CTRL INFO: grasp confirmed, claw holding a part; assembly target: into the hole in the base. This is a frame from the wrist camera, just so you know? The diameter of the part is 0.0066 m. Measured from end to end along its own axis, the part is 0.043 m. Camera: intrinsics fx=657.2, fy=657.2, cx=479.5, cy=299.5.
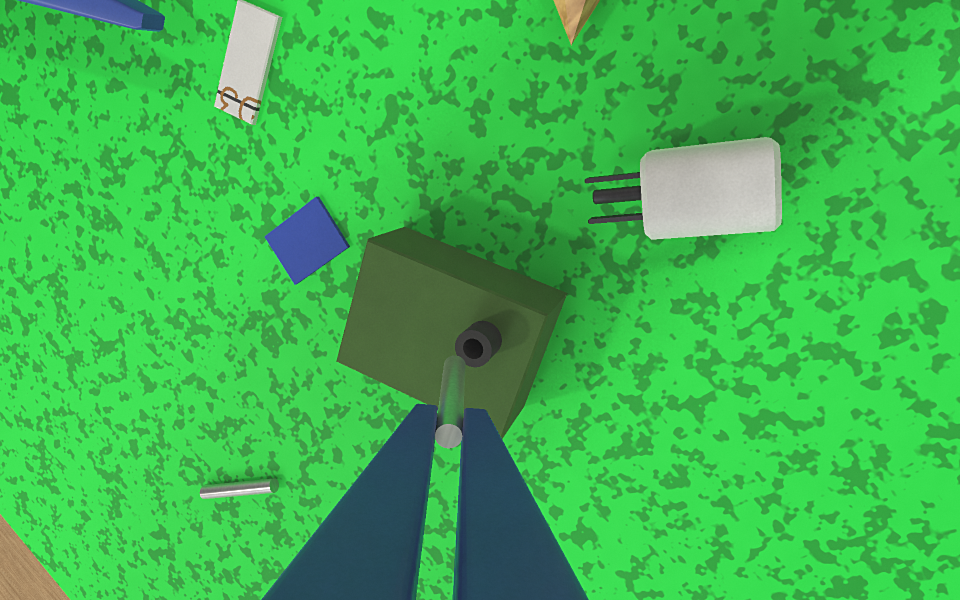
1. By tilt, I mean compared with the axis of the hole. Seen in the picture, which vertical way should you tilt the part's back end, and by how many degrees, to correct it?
Up, 3°

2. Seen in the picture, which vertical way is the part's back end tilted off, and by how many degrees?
Down, 3°

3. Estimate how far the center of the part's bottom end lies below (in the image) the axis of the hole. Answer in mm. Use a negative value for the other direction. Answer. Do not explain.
1

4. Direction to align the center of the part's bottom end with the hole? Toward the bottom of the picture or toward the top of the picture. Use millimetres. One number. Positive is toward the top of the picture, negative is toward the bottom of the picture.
1
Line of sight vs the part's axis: 24°
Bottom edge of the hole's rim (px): (473, 358)
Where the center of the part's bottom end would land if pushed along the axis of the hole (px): (471, 350)
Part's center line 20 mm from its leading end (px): (452, 394)
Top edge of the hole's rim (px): (473, 338)
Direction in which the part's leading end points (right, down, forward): [0.00, -0.30, 0.95]
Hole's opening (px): (473, 348)

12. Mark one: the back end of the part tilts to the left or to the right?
right
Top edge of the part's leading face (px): (454, 355)
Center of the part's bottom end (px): (454, 365)
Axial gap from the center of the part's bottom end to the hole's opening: 15 mm
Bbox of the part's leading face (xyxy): [443, 355, 465, 375]
